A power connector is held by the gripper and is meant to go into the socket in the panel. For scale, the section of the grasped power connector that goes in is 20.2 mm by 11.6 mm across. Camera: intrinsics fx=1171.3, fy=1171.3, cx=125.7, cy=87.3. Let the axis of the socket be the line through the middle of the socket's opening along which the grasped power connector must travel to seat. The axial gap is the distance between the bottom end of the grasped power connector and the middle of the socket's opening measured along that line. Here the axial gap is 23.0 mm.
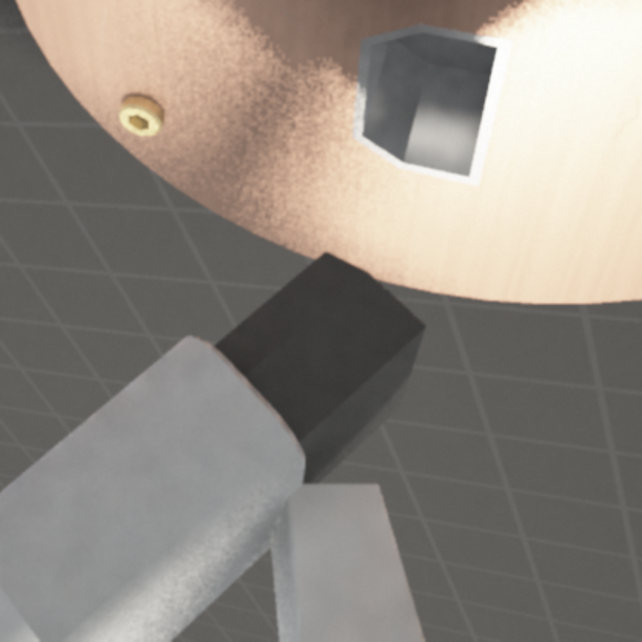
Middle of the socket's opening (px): [423, 103]
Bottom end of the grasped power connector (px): [367, 324]
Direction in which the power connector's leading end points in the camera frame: [0.77, -0.56, 0.31]
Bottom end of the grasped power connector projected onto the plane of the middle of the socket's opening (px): [414, 141]

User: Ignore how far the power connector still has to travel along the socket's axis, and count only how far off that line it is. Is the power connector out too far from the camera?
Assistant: Yes

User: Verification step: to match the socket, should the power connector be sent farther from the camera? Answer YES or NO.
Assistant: NO

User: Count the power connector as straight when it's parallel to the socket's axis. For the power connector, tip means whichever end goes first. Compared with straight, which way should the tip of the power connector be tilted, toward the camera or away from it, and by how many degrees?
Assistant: Away from the camera, 7°

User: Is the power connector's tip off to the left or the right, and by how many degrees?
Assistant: The right, 31°

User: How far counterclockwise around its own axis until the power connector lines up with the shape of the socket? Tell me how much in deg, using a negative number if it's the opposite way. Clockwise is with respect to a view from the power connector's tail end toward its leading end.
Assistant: 4

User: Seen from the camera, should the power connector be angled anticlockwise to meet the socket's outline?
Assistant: Yes
